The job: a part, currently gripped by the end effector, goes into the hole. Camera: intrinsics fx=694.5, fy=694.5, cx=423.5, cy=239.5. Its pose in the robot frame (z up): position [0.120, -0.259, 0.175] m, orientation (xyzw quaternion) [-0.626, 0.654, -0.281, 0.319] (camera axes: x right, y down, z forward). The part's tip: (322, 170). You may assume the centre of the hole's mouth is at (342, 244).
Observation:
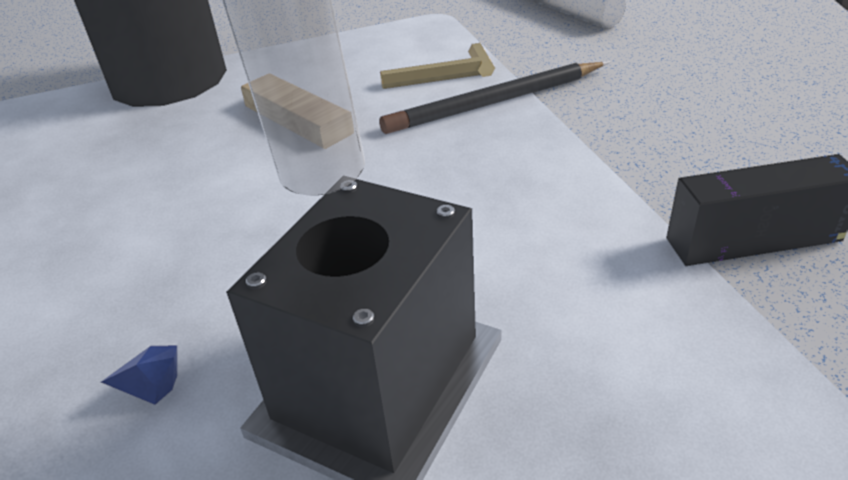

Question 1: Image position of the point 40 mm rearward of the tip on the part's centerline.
(281, 14)
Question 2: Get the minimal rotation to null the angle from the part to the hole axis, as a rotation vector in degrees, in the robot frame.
[3, 2, 0]
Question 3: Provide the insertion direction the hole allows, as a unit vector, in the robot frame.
[0.00, 0.00, -1.00]
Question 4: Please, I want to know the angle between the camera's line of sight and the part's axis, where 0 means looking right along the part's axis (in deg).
56°
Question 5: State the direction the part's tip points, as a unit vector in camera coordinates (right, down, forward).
[0.11, 0.74, 0.66]
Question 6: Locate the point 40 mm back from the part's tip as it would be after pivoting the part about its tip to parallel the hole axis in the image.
(291, 10)
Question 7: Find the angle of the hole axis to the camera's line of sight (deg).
51°
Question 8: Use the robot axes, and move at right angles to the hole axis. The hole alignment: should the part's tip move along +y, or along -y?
-y
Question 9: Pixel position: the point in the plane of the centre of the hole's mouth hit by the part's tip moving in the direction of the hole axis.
(336, 241)
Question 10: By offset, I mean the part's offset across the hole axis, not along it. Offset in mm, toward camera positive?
-1.7 mm
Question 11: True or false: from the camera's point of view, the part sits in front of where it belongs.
False
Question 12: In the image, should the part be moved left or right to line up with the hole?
Right
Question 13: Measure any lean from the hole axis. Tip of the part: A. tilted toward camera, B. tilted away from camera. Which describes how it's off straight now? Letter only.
B
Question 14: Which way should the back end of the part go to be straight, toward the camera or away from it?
Away from the camera, by 2°.
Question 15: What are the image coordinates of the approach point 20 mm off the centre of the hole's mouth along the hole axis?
(331, 182)
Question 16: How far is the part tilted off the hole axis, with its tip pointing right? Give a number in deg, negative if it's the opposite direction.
3
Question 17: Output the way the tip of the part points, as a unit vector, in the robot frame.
[0.04, -0.05, -1.00]
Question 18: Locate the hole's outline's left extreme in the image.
(295, 253)
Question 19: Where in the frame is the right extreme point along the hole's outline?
(388, 236)
